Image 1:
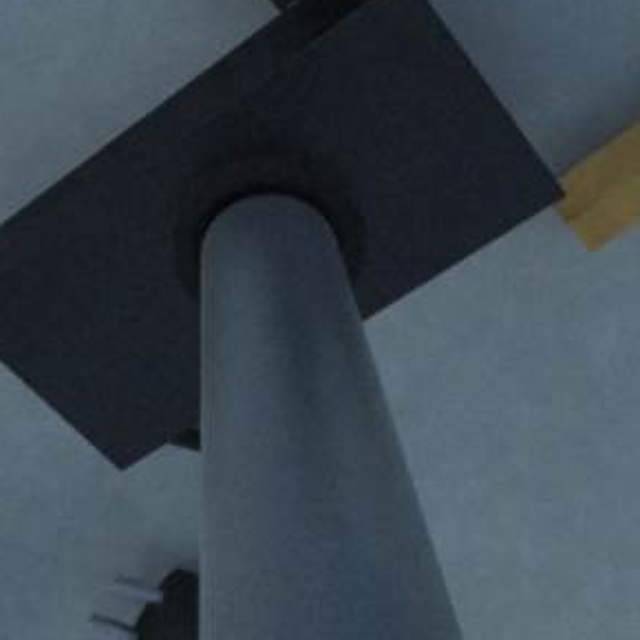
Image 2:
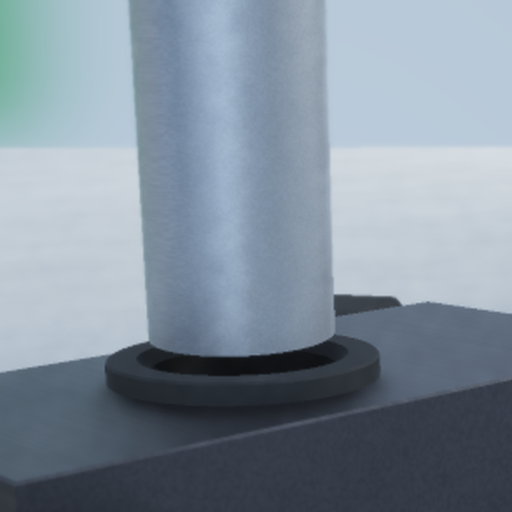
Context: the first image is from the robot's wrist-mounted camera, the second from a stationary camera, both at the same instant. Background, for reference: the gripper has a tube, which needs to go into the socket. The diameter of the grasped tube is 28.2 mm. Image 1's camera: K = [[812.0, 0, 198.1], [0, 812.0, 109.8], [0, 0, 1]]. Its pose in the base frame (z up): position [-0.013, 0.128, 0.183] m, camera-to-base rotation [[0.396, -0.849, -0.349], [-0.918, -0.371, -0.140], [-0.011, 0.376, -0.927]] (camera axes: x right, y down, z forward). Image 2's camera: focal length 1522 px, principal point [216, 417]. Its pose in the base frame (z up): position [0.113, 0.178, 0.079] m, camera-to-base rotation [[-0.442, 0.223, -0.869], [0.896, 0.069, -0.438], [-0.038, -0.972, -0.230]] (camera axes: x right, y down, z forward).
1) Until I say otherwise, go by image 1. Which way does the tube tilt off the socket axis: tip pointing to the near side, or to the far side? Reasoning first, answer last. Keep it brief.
If it were straight, the tube would be seen about 33° from end-on
It's seen about 30° from end-on
Its tail end leans 33 - 30 = 3° to the near side, so its tip points to the far side
So: far side

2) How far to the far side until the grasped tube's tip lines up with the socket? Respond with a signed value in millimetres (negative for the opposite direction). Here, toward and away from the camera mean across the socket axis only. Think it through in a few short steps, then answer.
Image 1: tip at [269, 256], socket at [267, 248]
Image 2: tip at [241, 334], socket at [242, 354]
Let g be the gap along the axis, d the offset away from image 1's camera, and s the offset to the right in image 1
s ≈ 0.0 mm
In image 1 it looks 1.6 mm out along the axis: 0.53 g + 0.85 d = 1.6
In image 2 it looks 3.0 mm out along the axis: 0.98 g + 0.19 d - 0.02 s = 3.0
Solving: g = 3.1 mm, d = 0.0 mm
So: 0.0

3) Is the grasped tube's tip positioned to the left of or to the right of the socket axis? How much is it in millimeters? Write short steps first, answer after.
Tip at [269, 256], socket at [267, 248]
Gap along the axis ≈ 3.1 mm
Pushed straight in, it lands at [268, 248]
Its miss has a component of 0.1 px right
Scale that way ≈ 4.76 px/mm
Offset = 0.1 / 4.76 = 0.0 mm
So: 0.0 mm

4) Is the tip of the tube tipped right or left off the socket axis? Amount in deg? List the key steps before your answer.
Tip at [269, 256]
50 mm back along its center line: [295, 425]
If it were straight, that would be at [292, 437]
The difference has a component of 4.3 px right
At about 6.7 px/mm, that's 4.3 / 6.7 = 0.6 mm
Its tail end leans asin(0.6 / 50) = 1° that way, so its tip points left
So: 1 degree left
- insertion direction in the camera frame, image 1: [0.01, -0.38, 0.93]
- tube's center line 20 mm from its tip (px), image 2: [235, 202]
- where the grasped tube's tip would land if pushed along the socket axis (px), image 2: [242, 354]
